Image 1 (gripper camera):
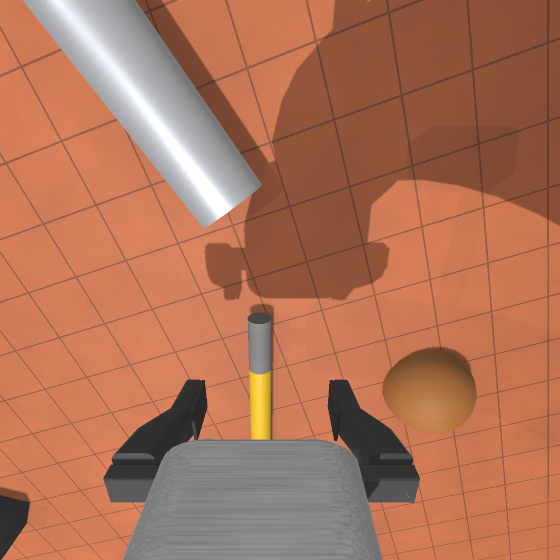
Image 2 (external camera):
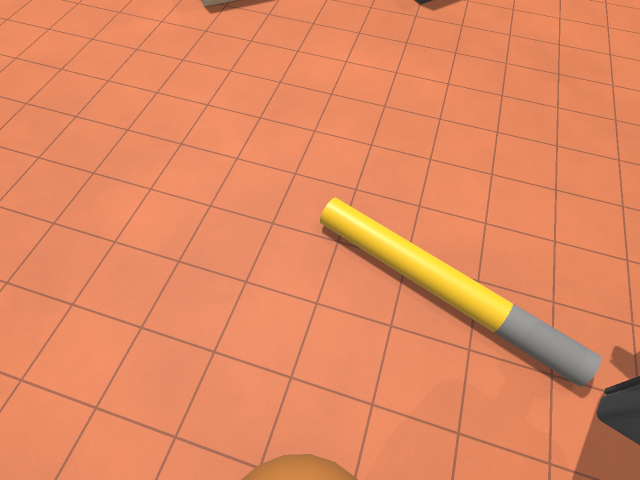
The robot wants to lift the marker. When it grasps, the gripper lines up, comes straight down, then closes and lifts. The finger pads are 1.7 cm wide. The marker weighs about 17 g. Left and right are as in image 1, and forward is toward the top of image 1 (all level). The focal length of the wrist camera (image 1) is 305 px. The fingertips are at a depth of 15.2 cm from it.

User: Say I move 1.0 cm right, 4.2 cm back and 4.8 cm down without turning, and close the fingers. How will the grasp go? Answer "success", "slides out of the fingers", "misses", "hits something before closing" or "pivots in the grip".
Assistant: misses

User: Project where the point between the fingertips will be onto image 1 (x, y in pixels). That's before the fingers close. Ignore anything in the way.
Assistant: (286, 391)

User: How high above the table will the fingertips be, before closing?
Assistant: 2.0 cm
